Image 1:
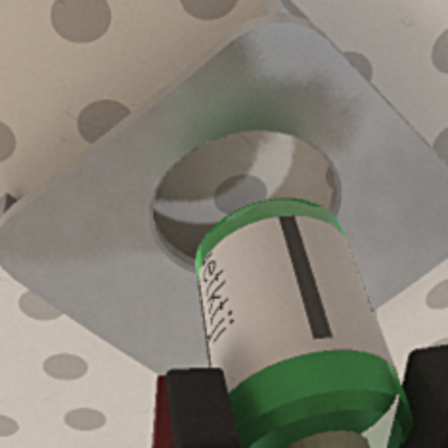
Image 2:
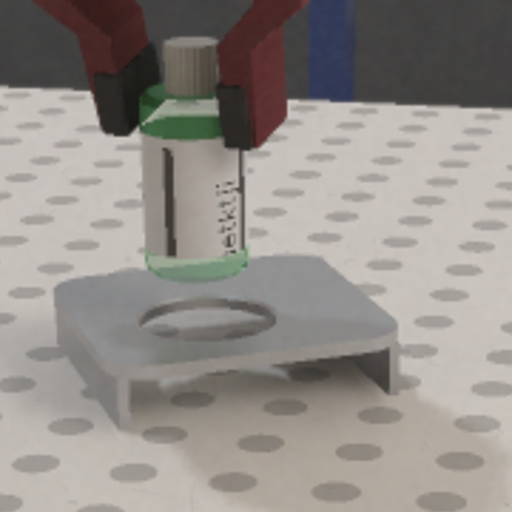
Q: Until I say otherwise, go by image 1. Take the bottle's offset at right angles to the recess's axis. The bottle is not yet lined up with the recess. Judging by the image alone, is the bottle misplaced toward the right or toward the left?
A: Toward the right
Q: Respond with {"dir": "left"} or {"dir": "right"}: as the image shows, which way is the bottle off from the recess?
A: {"dir": "right"}
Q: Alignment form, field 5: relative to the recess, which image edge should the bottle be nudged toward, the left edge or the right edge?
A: Left edge
